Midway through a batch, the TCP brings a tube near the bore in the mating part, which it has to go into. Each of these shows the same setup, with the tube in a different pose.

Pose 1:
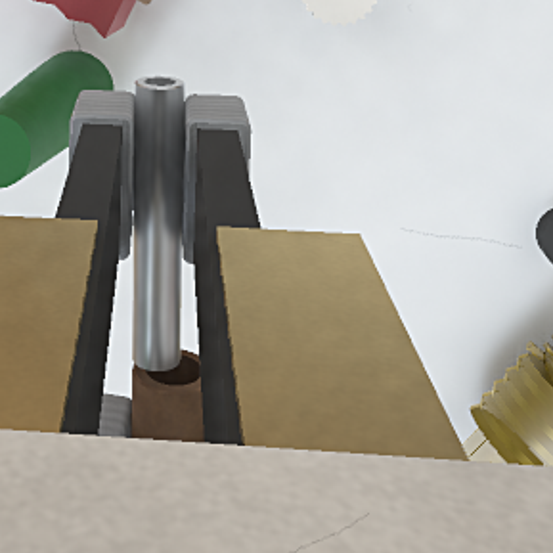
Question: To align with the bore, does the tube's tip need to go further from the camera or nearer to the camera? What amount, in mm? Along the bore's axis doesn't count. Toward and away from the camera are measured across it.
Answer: 1.3 mm nearer
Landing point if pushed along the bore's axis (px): [156, 363]

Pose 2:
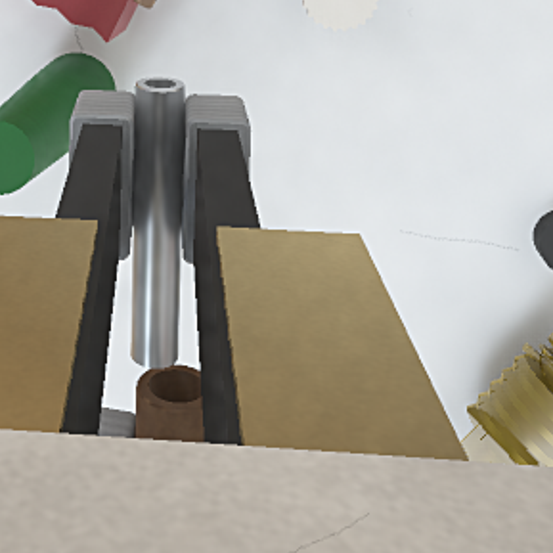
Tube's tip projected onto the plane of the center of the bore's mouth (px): [153, 385]

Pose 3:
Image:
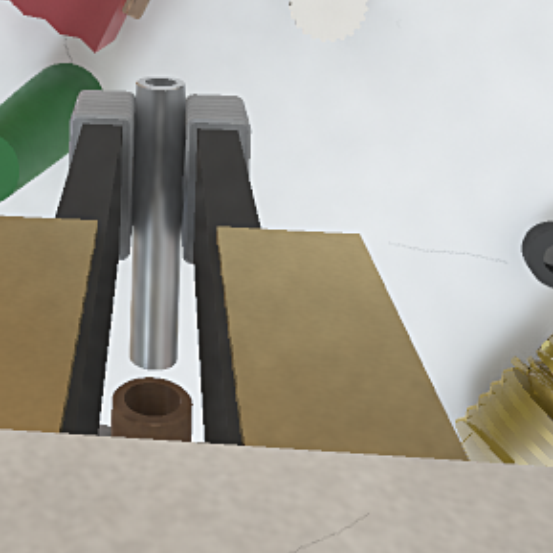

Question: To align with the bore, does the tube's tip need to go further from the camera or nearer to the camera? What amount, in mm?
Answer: 0.0 mm
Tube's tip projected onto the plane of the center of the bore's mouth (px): [152, 399]

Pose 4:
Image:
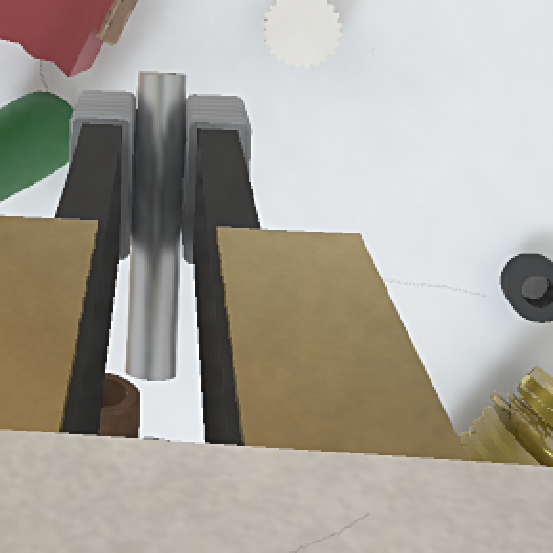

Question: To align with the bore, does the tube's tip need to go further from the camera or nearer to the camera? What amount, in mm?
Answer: 6.1 mm further
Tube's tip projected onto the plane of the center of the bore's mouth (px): [149, 413]

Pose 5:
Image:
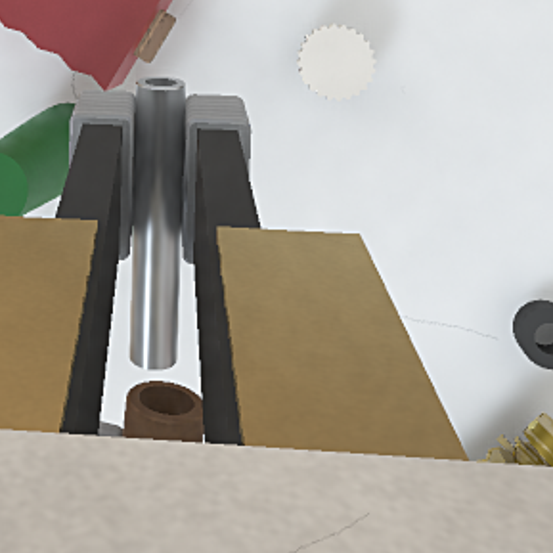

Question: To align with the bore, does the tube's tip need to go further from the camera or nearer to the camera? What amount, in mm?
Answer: 3.3 mm further
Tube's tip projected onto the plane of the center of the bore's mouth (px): [147, 406]
